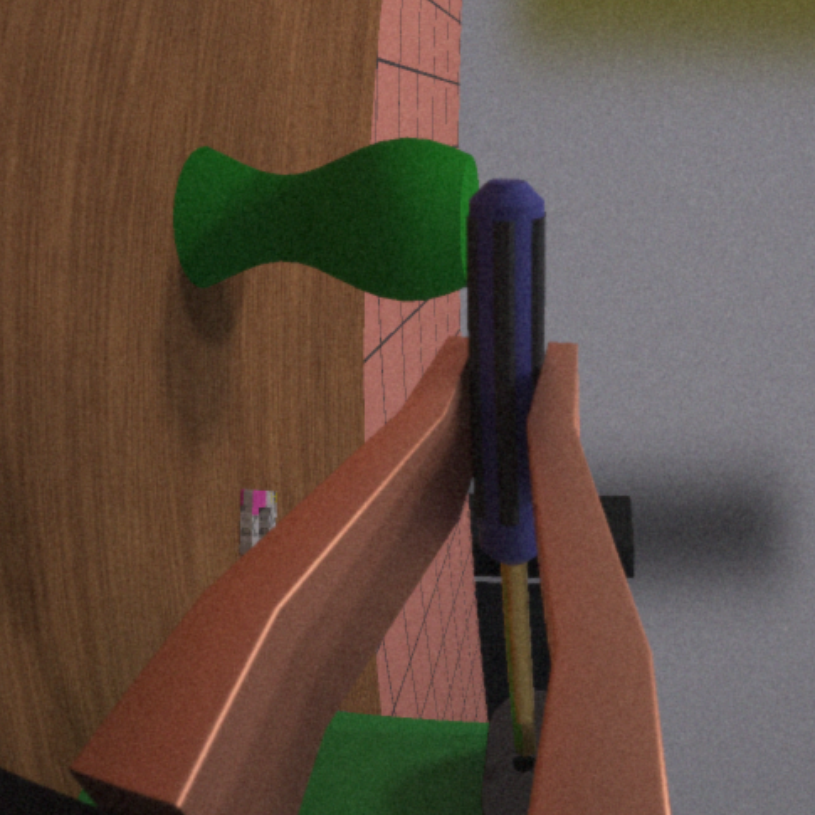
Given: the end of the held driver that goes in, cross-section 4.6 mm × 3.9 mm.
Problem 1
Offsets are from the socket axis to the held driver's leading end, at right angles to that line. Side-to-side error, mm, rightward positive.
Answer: 0.9 mm
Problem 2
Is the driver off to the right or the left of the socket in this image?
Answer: The right
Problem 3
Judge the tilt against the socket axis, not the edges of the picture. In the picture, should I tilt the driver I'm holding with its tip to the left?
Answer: No
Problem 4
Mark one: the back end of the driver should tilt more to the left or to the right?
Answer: left
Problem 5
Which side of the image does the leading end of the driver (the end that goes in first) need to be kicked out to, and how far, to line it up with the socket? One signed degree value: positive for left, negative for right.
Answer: -2.3°
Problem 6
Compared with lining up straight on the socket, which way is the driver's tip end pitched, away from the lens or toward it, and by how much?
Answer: Toward the lens, 8.2°
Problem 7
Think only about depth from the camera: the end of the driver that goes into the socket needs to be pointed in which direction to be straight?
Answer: Away from the camera
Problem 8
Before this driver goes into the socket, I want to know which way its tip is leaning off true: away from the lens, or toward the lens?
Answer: Toward the lens
